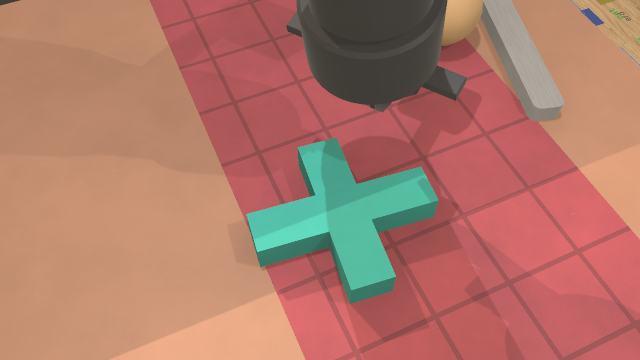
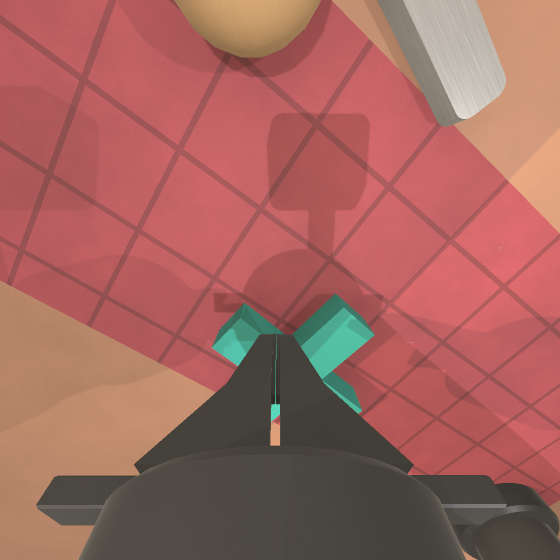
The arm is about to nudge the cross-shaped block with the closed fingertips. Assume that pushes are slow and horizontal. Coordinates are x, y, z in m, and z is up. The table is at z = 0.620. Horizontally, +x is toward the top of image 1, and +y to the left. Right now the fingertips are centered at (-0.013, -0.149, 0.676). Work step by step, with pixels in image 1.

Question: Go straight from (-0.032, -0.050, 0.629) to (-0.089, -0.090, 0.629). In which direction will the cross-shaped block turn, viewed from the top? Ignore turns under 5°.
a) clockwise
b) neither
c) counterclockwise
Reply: Center of mass: (342, 215)
Path: (226, 173) to (281, 248)
Looking along the push, its line passes 0.045 m right of the center of mass.
Pushing on the right turns it counterclockwise.
Answer: c
